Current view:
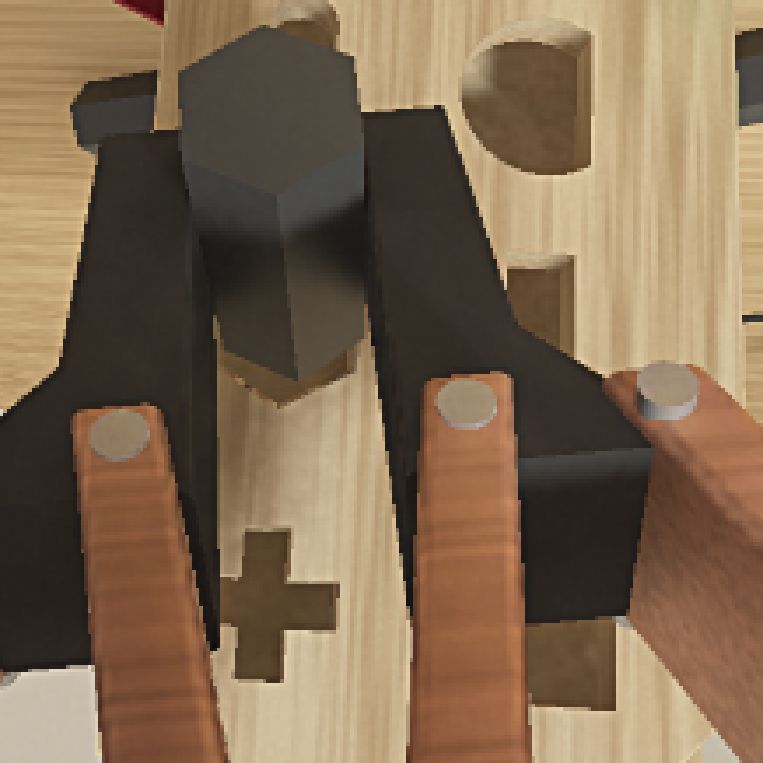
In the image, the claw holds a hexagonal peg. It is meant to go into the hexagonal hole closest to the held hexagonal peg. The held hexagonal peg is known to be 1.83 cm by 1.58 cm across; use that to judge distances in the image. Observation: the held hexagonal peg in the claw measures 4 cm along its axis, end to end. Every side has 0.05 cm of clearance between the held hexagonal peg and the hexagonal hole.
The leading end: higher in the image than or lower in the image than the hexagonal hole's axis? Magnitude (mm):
lower, 0.3 mm
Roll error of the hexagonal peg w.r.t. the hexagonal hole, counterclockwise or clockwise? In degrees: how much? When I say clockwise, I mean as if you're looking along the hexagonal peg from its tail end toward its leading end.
counterclockwise, 8°
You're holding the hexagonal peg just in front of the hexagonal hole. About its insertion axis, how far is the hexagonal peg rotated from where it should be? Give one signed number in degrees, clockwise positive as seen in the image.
-8°
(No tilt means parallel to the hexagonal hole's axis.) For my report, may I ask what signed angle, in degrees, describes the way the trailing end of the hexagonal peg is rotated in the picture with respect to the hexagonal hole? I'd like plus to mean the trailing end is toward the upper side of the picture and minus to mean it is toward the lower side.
+13°
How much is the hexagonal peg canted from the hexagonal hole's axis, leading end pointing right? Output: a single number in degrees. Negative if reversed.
7
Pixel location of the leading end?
(291, 307)
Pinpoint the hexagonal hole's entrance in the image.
(283, 321)
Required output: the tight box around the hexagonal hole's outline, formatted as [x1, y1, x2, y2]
[209, 247, 356, 399]
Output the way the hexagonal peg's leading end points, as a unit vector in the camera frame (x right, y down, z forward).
[0.03, 0.50, 0.87]
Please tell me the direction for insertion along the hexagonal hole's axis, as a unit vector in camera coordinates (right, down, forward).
[-0.09, 0.29, 0.95]
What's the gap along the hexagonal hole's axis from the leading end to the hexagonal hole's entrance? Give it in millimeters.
Hard to tell when looking along the axis: probably 5 to 23 mm. A side view would settle it.
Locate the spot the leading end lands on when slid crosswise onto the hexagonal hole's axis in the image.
(288, 304)
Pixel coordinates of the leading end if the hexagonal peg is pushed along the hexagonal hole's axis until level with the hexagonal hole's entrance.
(286, 324)
